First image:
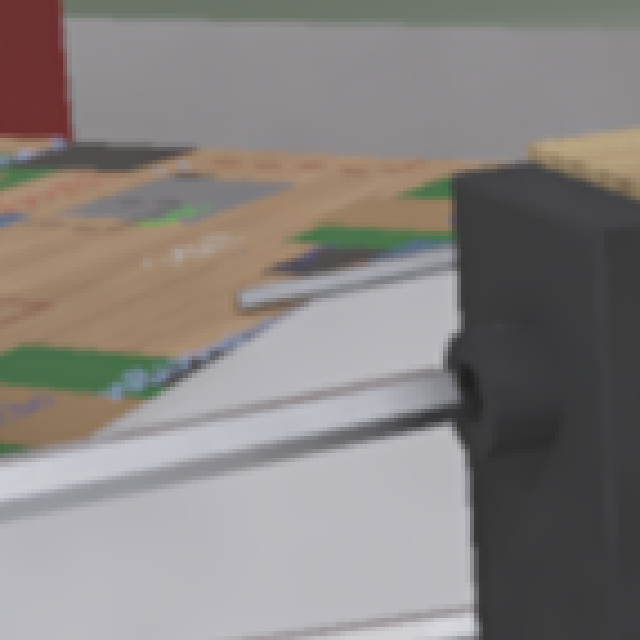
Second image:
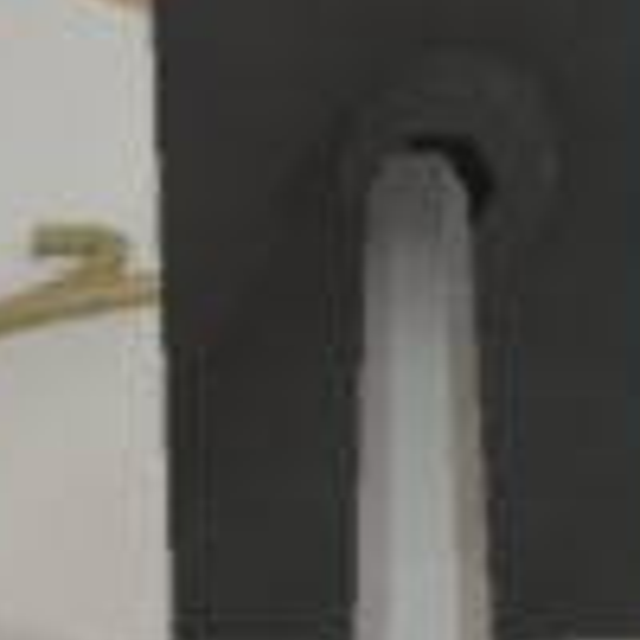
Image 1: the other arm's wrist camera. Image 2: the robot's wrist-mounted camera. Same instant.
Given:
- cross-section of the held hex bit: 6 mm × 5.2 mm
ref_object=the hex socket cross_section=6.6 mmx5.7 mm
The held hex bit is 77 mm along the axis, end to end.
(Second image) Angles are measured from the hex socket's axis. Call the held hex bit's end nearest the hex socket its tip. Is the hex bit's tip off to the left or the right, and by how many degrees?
The left, 7.7°

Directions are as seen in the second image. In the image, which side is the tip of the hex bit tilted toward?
Left

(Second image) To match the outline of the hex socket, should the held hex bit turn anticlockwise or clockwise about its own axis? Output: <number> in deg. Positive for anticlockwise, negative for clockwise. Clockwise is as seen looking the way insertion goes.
-0.2

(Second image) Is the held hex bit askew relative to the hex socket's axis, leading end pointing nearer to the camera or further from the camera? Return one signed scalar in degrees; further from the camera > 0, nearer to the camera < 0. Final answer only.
3.0

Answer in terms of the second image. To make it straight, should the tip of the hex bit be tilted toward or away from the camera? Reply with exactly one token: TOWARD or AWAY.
TOWARD

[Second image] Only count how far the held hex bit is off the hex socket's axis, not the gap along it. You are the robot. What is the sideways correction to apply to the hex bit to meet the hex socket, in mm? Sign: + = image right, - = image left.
+1.3 mm

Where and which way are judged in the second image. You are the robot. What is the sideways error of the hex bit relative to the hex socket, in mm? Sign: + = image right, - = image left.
-1.3 mm

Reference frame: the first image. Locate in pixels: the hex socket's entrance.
[468, 396]

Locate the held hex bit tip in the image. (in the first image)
[446, 394]

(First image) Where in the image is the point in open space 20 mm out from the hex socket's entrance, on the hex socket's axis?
[276, 428]

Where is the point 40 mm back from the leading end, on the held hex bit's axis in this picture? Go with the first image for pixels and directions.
[72, 474]

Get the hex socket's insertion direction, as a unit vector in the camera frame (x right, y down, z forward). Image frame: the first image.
[0.91, -0.14, 0.38]

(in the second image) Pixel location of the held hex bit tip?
[417, 191]

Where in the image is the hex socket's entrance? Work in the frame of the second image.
[442, 184]

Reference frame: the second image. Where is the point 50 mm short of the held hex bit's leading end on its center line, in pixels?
[422, 573]

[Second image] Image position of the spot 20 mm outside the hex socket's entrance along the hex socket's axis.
[394, 312]

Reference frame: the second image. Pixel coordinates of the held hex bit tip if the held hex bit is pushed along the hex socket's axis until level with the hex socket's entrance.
[421, 181]

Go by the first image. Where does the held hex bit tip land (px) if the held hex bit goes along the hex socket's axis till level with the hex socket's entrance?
[463, 391]

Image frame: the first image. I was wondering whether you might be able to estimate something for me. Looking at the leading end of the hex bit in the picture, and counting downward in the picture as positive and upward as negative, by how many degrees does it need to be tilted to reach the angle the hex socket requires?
+2.2°

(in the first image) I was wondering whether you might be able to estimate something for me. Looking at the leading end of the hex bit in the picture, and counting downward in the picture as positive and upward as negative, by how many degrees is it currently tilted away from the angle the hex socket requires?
-2.2°

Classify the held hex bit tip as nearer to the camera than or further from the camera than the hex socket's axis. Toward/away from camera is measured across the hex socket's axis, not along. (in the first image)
further
